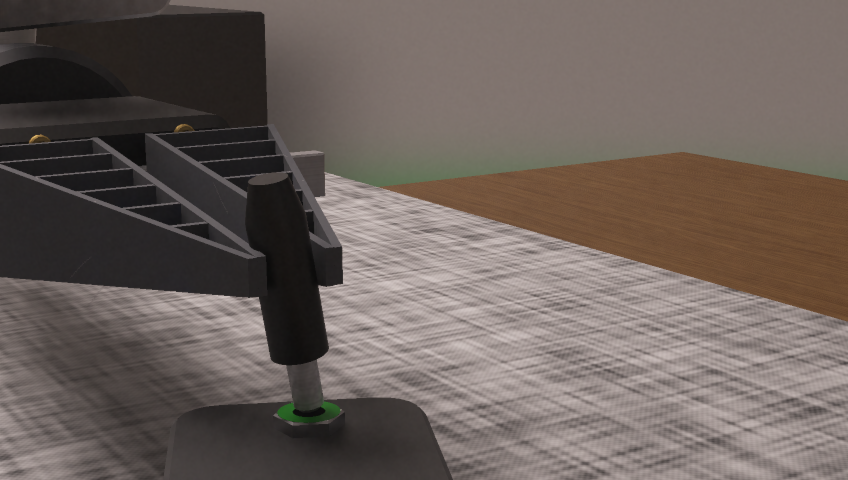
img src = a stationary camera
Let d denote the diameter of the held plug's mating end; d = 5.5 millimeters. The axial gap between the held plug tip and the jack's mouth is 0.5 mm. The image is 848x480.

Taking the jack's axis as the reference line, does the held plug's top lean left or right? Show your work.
Tip at (309, 407)
30 mm back along its center line: (281, 252)
If it were straight, that would be at (305, 244)
The difference has a component of 24.4 px left
At about 5.8 px/mm, that's 24.4 / 5.8 = 4.2 mm
Its top leans asin(4.2 / 30) = 8° that way, so its tip points right
So: left
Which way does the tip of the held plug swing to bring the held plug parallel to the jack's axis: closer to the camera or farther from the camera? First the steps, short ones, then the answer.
If it were straight, the held plug would be seen about 70° from end-on
It's seen about 64° from end-on
Its top leans 70 - 64 = 6° closer to the camera, so its tip points farther from the camera
So: closer
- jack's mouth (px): (309, 411)
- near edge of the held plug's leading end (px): (309, 412)
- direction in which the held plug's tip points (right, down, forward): [0.13, 0.93, 0.33]
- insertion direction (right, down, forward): [0.00, 0.98, 0.21]
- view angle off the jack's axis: 70 degrees
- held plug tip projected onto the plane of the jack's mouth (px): (309, 410)
